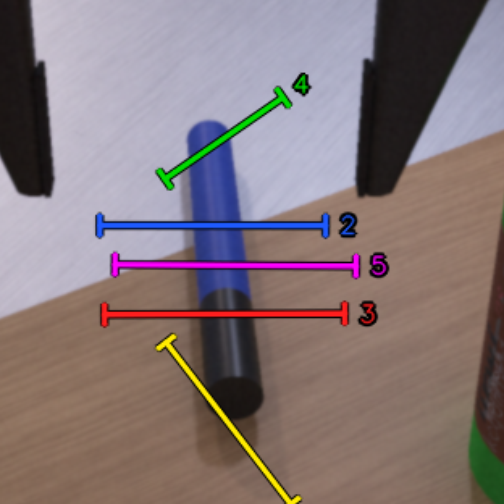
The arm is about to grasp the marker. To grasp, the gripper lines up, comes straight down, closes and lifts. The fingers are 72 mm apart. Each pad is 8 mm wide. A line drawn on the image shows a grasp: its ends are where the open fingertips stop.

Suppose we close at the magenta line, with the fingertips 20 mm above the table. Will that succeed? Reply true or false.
false
